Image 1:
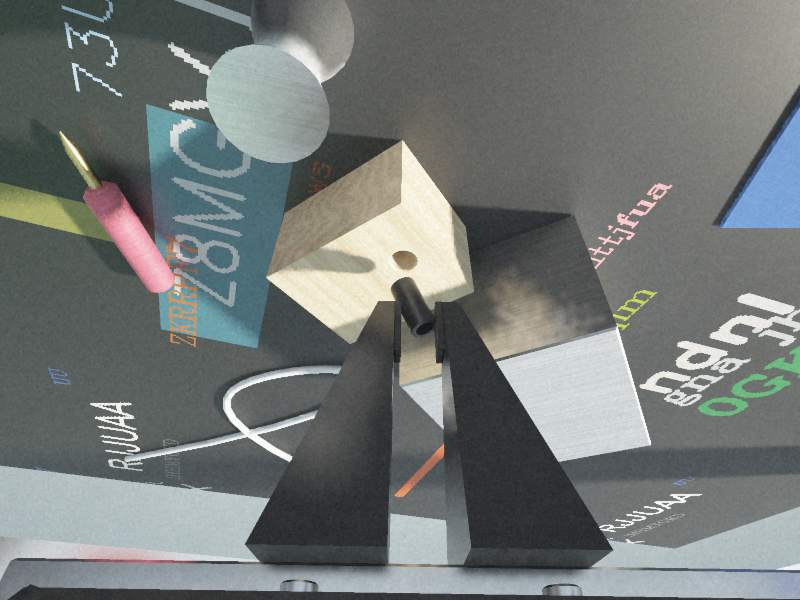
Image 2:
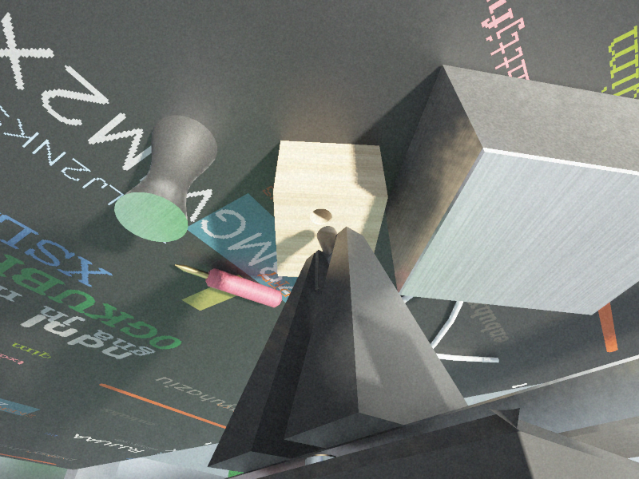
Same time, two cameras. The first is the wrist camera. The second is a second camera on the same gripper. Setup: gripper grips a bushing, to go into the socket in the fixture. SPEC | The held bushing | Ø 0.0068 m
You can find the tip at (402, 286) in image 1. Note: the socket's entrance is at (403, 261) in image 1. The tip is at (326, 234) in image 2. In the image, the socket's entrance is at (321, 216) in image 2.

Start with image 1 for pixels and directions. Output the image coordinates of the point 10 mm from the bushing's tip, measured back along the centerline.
(417, 314)

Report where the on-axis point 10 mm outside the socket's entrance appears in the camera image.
(403, 288)

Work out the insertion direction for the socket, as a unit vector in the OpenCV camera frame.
[0.01, -0.74, 0.67]

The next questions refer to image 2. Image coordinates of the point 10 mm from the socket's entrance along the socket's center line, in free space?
(320, 238)

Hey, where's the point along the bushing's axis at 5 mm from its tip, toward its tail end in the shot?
(330, 242)

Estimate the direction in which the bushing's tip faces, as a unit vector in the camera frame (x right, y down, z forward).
[-0.22, -0.51, 0.83]

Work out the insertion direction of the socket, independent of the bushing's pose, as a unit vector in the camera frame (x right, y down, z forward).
[0.01, -0.74, 0.67]

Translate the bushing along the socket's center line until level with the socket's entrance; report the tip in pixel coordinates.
(326, 220)

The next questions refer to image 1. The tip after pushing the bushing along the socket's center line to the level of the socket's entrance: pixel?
(403, 268)

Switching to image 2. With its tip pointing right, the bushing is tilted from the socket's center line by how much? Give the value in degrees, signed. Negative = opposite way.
-14

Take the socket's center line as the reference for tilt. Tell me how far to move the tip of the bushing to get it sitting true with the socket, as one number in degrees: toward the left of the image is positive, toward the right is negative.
-14°

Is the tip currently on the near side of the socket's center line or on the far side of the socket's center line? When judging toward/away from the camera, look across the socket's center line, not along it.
Far side

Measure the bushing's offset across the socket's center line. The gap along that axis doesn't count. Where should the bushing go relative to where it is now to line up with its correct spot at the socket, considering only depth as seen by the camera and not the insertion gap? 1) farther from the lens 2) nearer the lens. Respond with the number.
2

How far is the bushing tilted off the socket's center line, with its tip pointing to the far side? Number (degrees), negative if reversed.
+17

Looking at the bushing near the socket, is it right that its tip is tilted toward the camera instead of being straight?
No

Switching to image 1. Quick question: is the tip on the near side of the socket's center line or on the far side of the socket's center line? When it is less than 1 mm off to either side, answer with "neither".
Far side

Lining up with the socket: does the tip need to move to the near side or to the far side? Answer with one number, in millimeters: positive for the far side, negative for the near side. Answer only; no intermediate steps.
-2.6
